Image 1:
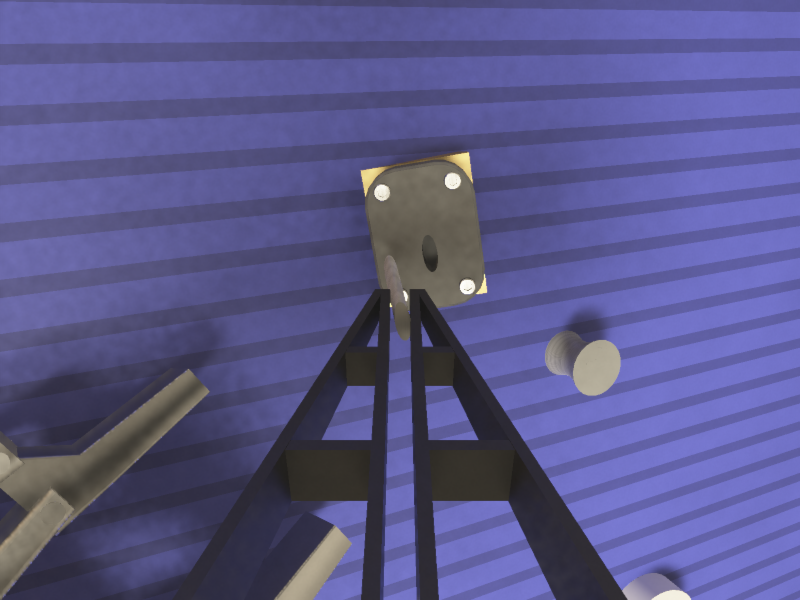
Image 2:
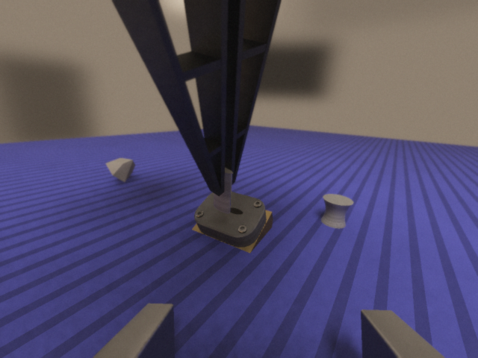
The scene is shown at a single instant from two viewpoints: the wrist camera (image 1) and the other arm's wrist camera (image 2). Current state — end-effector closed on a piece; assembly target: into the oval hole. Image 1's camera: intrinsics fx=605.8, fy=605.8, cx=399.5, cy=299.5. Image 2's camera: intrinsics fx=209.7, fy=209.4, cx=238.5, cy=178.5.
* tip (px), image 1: (391, 272)
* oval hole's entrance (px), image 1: (430, 253)
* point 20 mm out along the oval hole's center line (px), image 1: (430, 271)
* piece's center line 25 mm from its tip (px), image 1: (402, 320)
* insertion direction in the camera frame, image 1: [0.04, -0.29, 0.96]
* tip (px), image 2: (221, 208)
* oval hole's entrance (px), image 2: (235, 210)
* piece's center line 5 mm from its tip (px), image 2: (221, 202)
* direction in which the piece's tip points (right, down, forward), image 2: [-0.07, 0.77, 0.64]
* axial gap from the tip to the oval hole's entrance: 0.013 m
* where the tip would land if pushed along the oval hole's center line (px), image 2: (226, 224)
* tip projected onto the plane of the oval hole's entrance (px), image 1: (393, 261)

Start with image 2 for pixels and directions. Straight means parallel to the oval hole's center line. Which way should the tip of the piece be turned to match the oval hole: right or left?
Right

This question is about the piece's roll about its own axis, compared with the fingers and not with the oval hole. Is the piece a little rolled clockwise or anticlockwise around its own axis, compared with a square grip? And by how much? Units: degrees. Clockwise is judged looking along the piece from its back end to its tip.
anticlockwise, 8°

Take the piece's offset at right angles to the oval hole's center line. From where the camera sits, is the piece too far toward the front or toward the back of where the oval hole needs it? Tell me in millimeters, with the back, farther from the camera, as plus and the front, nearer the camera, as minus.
-8 mm

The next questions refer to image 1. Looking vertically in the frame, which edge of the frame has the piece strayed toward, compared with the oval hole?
The bottom edge
